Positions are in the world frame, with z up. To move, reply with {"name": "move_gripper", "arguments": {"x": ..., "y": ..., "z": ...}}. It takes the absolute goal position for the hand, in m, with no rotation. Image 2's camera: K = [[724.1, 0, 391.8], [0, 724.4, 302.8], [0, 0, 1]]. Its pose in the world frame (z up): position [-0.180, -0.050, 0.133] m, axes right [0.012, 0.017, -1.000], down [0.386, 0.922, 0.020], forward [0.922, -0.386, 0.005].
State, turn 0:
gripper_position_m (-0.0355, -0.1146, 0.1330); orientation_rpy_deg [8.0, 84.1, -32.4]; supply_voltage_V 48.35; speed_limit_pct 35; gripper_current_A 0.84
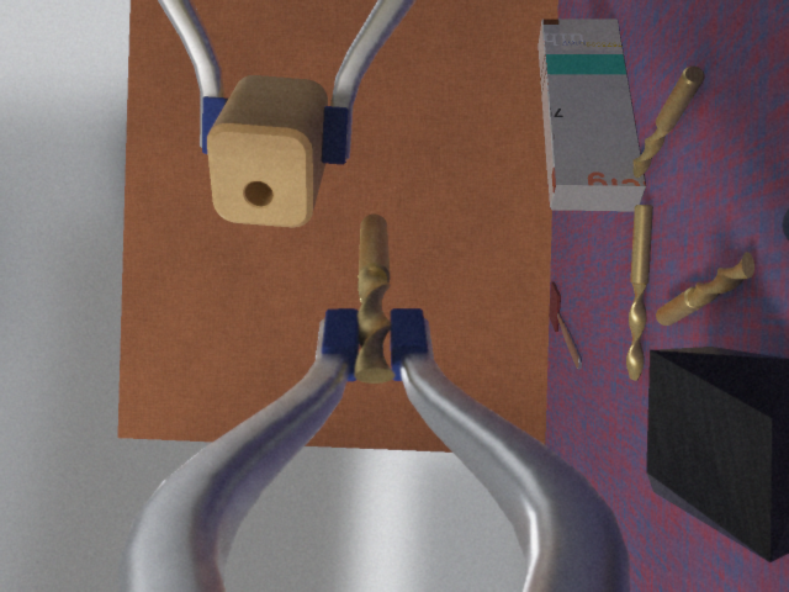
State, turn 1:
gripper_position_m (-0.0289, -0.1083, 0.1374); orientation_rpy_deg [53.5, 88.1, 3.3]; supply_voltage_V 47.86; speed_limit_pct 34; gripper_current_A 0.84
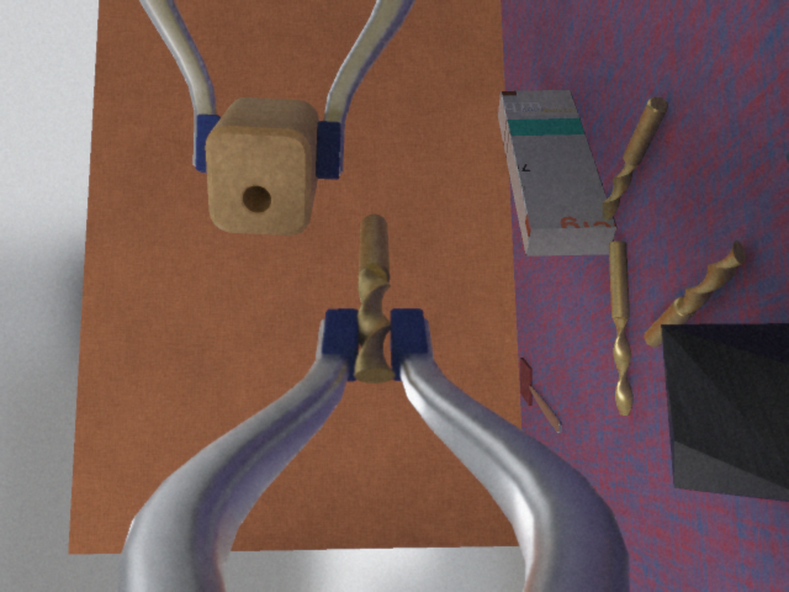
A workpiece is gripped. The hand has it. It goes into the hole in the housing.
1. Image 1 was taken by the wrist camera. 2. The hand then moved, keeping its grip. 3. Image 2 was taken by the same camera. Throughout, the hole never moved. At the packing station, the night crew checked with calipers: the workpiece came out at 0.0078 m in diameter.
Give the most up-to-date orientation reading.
[53.5, 88.1, 3.3]
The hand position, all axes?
(-0.0289, -0.1083, 0.1374)
